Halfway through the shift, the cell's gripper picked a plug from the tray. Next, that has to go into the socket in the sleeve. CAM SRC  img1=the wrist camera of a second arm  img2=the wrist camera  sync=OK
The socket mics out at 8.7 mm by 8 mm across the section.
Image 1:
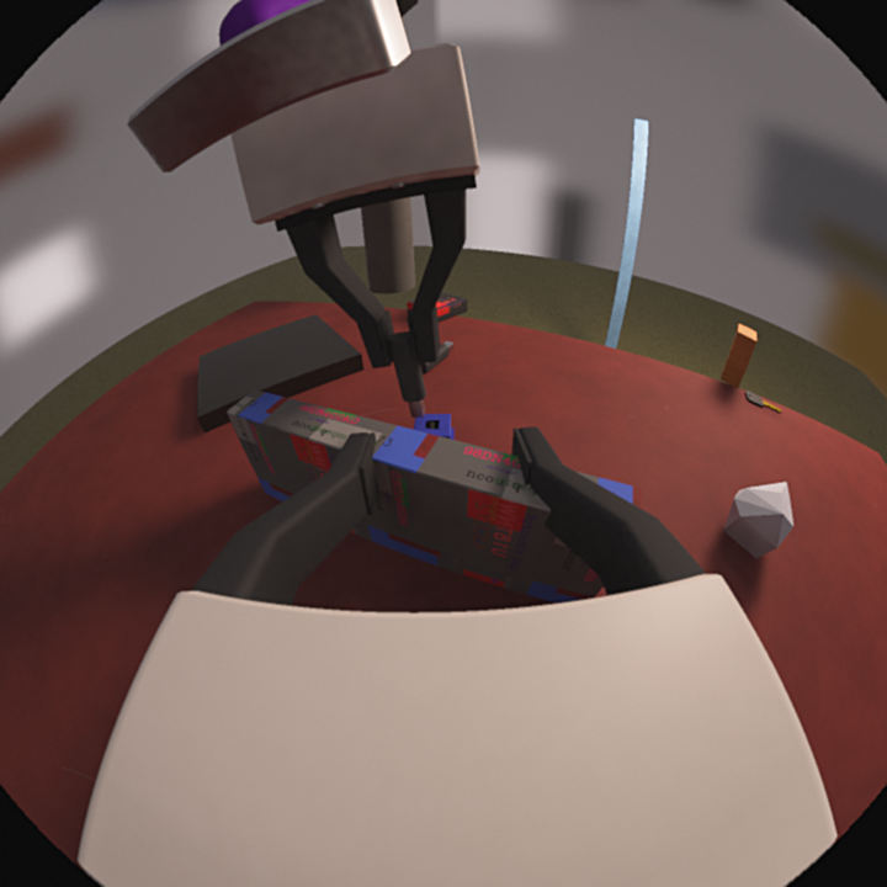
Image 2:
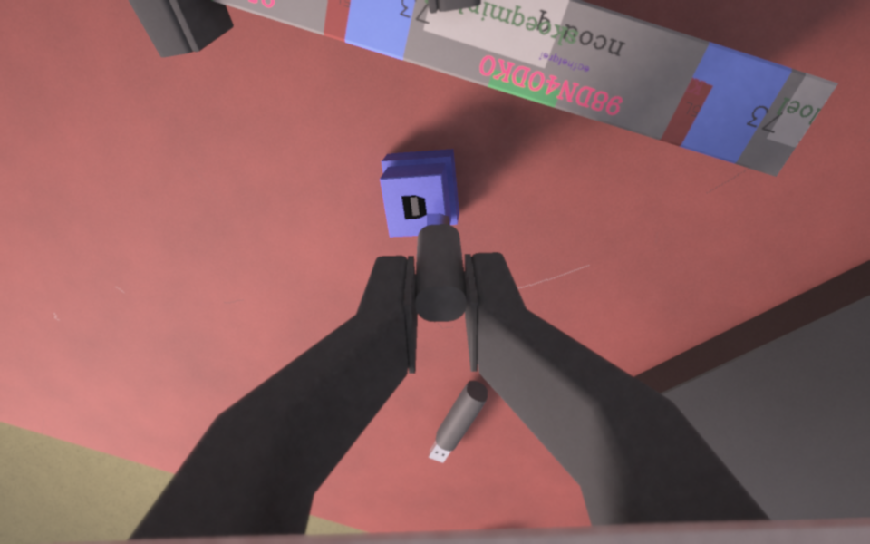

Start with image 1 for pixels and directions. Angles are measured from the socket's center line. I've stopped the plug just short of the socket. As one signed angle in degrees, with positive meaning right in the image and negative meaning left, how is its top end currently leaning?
-7°

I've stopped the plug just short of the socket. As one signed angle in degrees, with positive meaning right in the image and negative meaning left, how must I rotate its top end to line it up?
7°

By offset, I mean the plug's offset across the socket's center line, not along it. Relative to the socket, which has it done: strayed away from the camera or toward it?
away

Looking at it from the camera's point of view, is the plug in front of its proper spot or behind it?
behind

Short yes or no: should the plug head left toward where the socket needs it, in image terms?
No

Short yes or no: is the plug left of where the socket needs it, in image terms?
Yes

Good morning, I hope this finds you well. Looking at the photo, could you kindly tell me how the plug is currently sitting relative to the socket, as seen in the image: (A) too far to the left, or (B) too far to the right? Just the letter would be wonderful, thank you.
A

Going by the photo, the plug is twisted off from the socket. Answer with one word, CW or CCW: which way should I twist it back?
CCW
